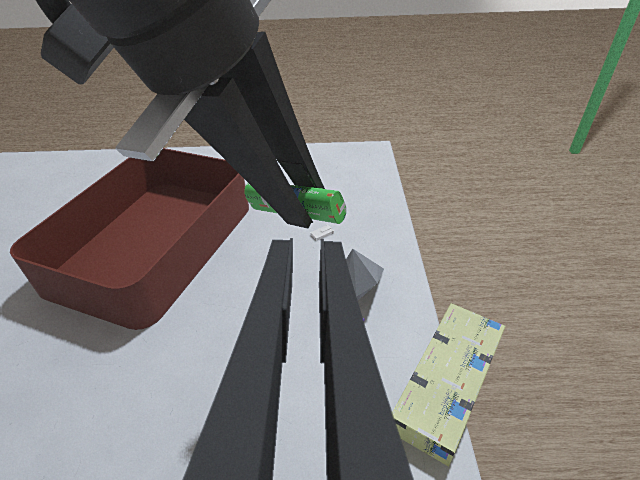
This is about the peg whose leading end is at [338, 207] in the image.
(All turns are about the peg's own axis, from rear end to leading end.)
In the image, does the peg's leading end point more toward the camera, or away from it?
Toward
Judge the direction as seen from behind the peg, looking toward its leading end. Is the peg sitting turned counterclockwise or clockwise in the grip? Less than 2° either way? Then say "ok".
Counterclockwise
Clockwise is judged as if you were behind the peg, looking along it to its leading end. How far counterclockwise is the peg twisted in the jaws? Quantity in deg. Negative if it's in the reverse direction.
8
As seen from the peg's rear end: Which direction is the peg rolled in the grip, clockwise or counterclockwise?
Counterclockwise
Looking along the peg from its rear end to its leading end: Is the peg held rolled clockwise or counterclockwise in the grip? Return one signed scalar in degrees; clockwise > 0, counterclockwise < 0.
-8
